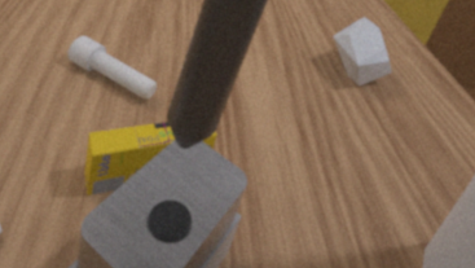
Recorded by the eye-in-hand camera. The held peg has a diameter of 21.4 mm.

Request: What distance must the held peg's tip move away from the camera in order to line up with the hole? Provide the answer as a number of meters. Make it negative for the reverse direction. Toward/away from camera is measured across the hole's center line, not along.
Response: 0.0016
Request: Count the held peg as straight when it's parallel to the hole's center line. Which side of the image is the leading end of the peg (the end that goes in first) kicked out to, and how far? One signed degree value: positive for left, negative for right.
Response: 4°
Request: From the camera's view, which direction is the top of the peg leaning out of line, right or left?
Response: Right
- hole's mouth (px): (170, 218)
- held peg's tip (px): (184, 140)
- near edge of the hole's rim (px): (165, 240)
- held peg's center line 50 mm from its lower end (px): (218, 48)
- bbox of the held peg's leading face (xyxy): [175, 132, 194, 148]
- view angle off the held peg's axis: 43°
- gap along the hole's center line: 0.0539 m
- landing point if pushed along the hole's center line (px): (164, 220)
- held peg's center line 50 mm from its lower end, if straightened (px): (208, 45)
